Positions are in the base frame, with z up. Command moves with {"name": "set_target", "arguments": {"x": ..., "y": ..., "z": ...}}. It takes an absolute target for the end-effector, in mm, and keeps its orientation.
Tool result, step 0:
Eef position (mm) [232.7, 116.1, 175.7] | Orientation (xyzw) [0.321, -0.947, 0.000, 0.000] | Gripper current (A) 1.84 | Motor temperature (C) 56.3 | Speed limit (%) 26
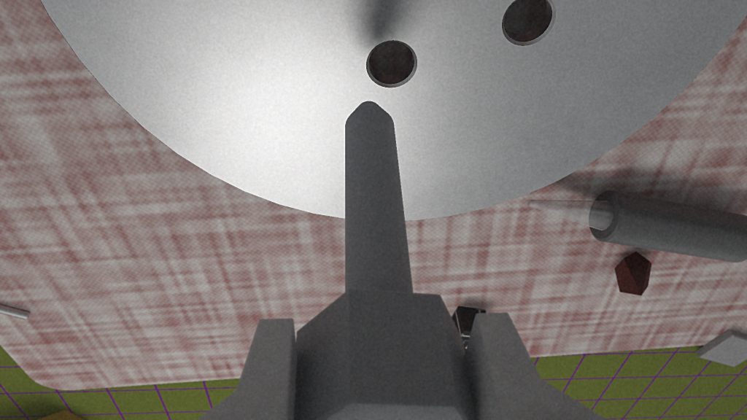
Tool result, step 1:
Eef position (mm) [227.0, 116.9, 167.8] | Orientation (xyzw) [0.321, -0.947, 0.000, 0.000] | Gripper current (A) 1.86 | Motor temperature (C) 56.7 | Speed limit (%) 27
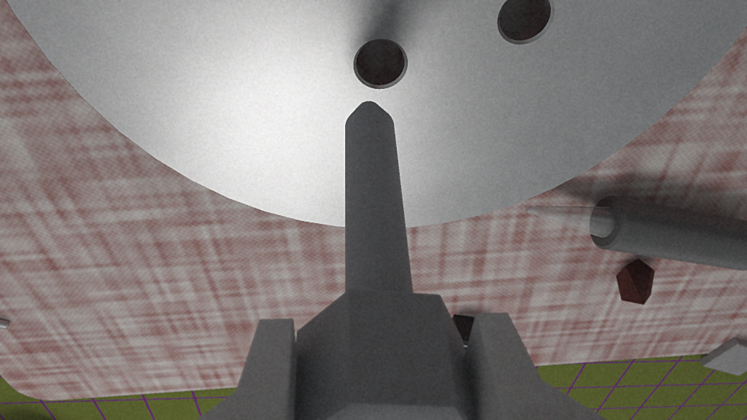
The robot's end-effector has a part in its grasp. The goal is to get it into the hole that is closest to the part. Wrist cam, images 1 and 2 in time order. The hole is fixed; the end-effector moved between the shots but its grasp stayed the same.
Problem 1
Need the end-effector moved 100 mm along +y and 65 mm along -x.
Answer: {"name": "set_target", "arguments": {"x": 162.0, "y": 216.9, "z": 167.8}}

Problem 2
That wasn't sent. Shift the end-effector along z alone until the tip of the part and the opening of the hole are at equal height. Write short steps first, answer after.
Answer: Now at [227.0, 116.9, 167.8]
Move by [0.0, 0.0, -9.7]
x: 227.0 + 0.0 = 227.0
y: 116.9 + 0.0 = 116.9
z: 167.8 - 9.7 = 158.1
=> {"name": "set_target", "arguments": {"x": 227.0, "y": 116.9, "z": 158.1}}
